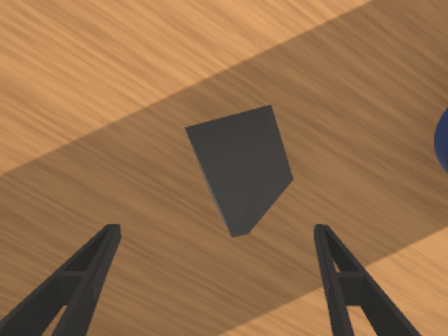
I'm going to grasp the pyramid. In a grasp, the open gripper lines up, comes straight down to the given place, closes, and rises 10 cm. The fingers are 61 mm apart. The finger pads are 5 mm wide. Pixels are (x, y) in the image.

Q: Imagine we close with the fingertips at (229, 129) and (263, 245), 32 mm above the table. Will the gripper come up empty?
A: No
